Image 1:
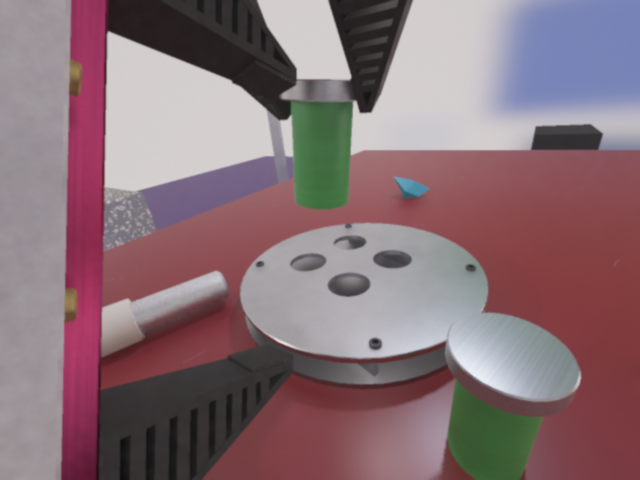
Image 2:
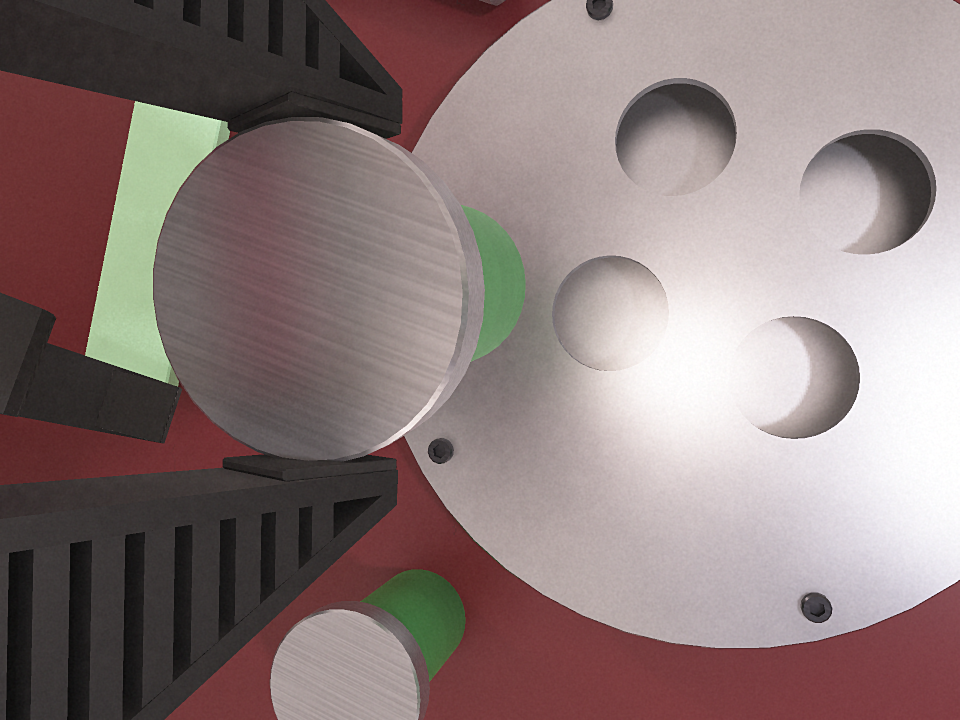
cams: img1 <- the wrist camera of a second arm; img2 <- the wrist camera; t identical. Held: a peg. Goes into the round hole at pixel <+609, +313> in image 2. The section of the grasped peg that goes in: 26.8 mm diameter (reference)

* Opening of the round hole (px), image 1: [348, 283]
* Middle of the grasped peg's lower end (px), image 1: [321, 199]
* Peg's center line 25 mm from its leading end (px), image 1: [321, 147]
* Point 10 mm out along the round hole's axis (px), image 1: [348, 270]
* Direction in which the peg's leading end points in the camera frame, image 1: [-0.01, 0.88, 0.48]
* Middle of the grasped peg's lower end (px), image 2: [447, 285]
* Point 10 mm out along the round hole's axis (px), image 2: [605, 310]
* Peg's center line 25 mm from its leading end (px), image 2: [394, 288]
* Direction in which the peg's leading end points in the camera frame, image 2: [0.25, -0.11, 0.96]
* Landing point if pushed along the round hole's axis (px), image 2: [522, 309]
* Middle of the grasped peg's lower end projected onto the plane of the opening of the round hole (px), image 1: [331, 302]
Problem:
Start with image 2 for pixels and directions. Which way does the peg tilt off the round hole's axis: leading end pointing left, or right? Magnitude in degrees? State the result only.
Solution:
0°
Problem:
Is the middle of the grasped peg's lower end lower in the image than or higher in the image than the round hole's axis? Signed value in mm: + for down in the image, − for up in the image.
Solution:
-1.2
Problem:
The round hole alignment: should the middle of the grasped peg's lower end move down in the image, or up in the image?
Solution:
Down
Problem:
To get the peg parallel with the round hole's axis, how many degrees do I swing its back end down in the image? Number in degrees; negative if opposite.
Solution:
-7
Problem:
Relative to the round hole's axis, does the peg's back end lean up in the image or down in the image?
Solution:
Down
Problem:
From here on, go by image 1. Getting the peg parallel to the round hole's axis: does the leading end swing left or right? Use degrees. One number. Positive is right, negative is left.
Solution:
6
